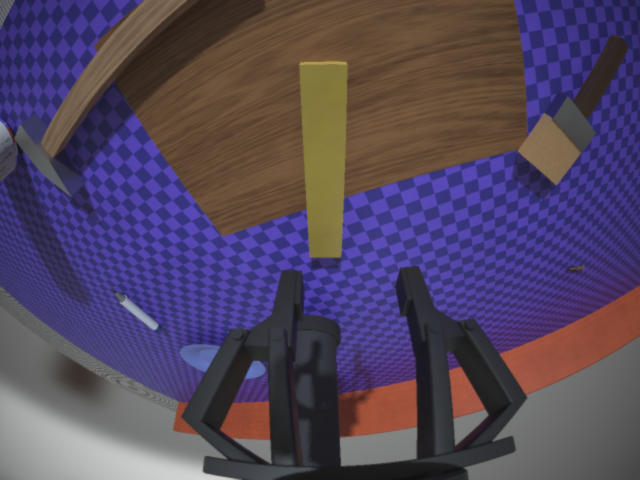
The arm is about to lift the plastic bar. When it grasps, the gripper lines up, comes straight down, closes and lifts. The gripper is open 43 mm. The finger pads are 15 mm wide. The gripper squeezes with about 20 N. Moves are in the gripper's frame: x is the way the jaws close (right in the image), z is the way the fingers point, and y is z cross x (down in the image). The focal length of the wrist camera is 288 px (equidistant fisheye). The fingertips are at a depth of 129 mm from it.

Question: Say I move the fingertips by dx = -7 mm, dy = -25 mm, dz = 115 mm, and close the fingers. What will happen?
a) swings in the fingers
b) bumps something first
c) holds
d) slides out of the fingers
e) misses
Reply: c

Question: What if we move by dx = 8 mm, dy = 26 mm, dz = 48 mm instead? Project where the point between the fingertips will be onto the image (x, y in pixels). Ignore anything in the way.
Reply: (356, 245)

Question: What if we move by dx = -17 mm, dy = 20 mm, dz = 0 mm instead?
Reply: (316, 304)
